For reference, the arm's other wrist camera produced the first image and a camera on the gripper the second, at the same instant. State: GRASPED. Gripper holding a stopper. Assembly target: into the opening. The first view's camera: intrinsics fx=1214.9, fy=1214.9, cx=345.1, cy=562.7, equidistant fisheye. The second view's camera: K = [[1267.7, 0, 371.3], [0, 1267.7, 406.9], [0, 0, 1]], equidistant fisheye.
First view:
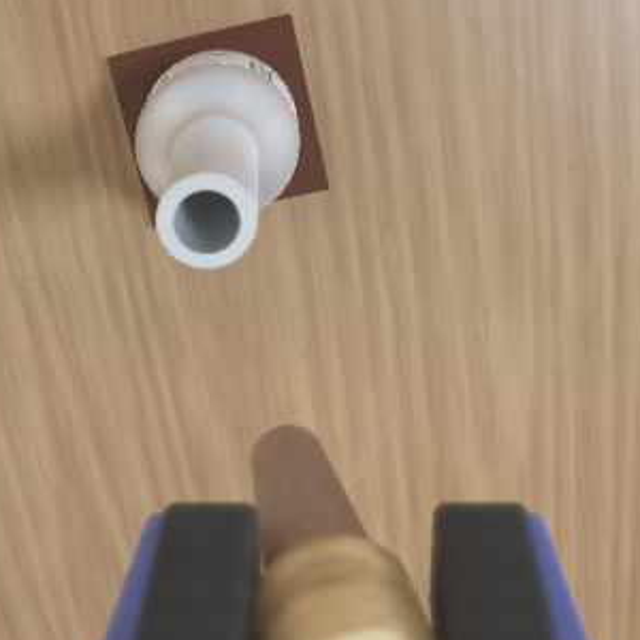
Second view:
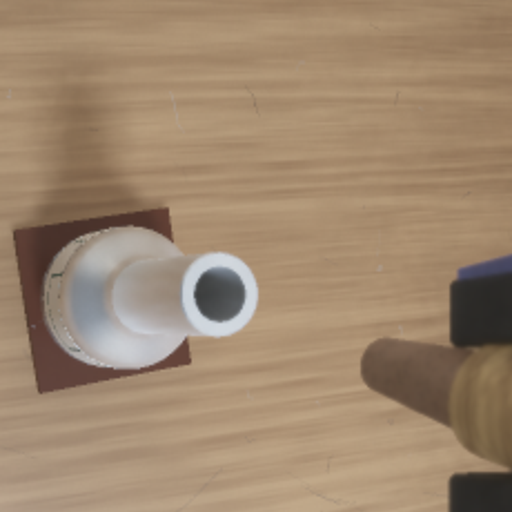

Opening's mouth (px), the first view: x=206, y=222
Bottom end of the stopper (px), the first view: x=287, y=457
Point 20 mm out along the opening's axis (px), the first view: x=202, y=258
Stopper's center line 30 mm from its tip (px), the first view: x=330, y=602
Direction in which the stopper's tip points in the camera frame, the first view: [-0.18, -0.54, 0.83]
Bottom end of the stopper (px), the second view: x=384, y=365
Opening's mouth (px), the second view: x=220, y=294
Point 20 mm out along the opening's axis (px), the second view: x=259, y=293
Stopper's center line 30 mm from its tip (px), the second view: x=496, y=399
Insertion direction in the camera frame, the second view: [-0.49, -0.07, 0.87]
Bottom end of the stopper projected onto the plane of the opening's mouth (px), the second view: x=195, y=350
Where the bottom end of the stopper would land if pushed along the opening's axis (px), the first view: x=276, y=247
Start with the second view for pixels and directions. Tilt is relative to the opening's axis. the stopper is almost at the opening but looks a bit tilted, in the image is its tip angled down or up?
its tip is angled up.
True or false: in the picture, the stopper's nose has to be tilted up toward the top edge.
False
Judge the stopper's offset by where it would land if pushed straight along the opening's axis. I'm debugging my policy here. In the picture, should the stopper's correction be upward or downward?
Upward
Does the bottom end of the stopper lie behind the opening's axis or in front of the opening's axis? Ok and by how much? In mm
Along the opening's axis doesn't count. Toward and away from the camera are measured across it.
In front, 5 mm
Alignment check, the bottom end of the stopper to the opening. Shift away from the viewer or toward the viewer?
Away
